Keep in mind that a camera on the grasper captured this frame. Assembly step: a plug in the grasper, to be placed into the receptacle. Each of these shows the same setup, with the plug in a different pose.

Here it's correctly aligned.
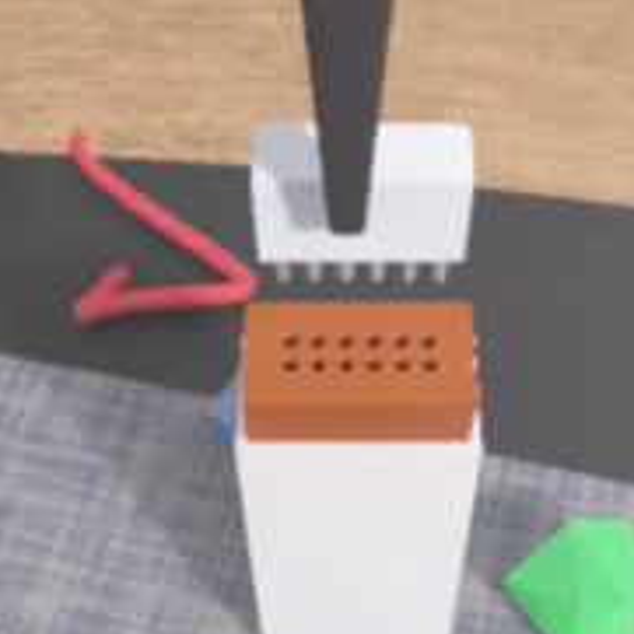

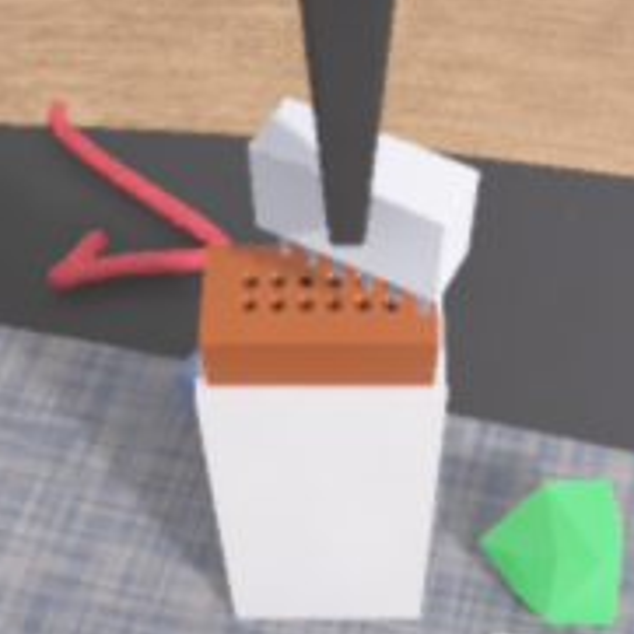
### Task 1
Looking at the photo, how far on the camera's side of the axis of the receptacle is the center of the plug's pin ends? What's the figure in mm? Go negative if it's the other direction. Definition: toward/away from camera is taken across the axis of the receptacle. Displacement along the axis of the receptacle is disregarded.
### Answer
8.1

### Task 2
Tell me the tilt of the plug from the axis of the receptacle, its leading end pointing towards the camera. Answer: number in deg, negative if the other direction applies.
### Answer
-1
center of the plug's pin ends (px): (360,268)

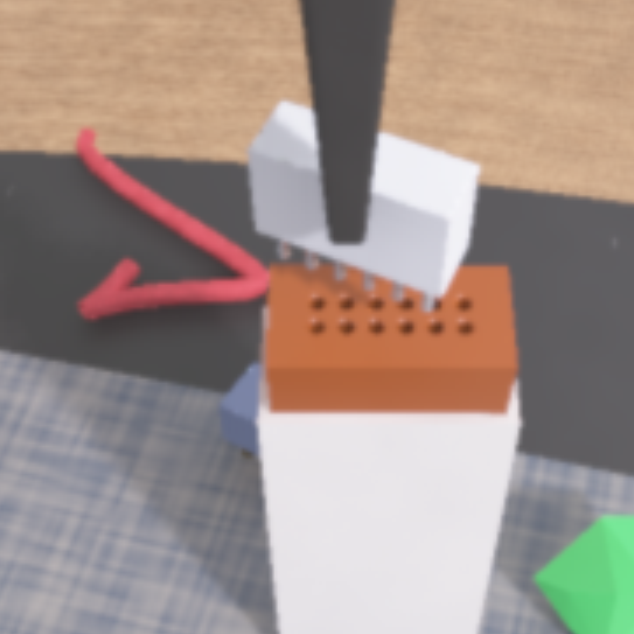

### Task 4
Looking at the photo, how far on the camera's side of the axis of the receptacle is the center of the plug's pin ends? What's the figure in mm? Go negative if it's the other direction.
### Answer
0.4

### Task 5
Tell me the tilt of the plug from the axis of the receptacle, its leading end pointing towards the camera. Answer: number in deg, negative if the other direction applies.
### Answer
-2
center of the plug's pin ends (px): (360,269)

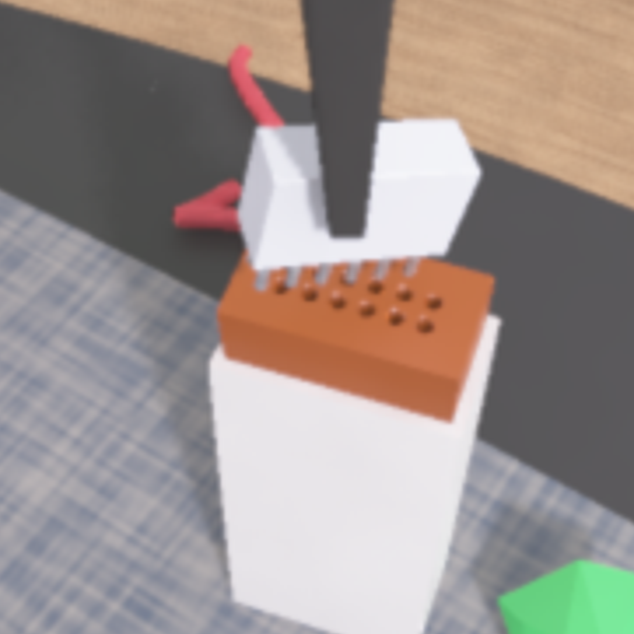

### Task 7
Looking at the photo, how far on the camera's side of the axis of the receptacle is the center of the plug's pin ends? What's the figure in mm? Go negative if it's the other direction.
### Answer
0.1

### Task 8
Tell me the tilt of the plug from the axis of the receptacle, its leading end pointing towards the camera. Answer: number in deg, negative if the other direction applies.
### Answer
3
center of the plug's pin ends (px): (331,266)

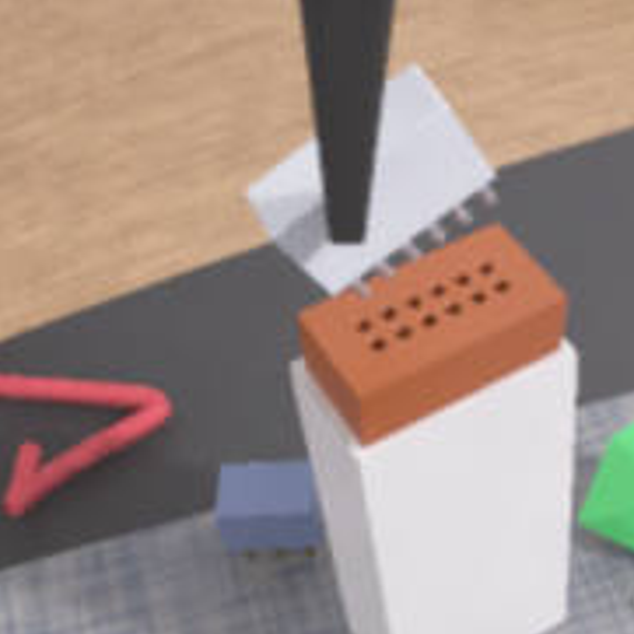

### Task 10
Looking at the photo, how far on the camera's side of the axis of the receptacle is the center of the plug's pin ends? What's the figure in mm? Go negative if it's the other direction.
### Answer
0.8

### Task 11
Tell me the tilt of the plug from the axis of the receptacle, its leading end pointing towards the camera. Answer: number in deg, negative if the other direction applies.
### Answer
-15
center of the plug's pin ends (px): (420,236)

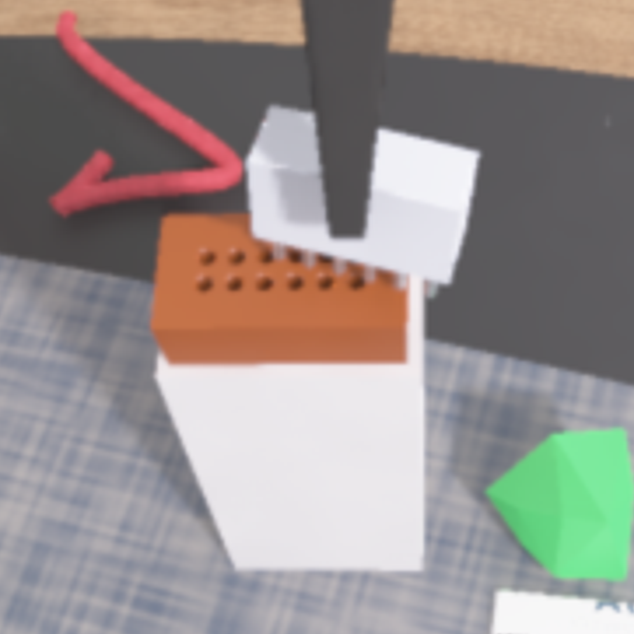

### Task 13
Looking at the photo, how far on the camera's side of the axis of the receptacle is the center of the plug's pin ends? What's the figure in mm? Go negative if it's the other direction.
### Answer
2.7

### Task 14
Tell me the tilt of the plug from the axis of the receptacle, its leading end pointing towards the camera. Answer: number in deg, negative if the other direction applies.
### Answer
3
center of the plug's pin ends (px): (358,260)

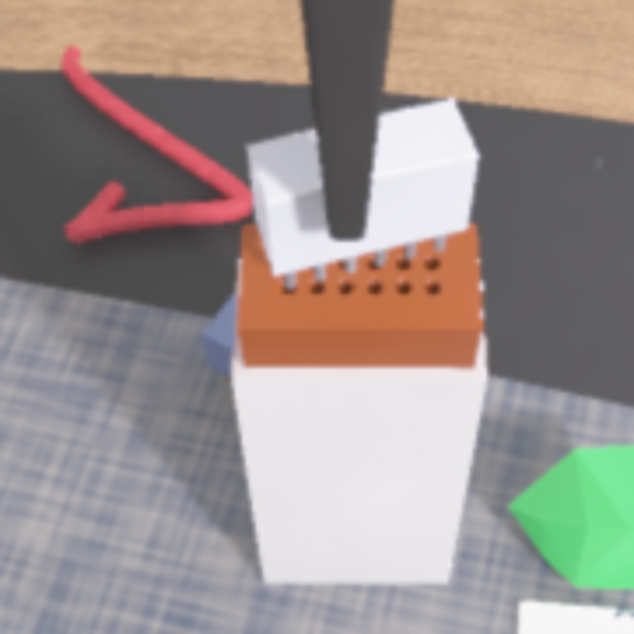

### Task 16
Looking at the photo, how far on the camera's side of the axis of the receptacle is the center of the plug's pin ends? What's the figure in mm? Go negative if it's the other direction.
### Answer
3.9

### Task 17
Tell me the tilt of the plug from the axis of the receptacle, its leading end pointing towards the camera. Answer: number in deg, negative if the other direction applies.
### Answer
0
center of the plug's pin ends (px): (360,251)
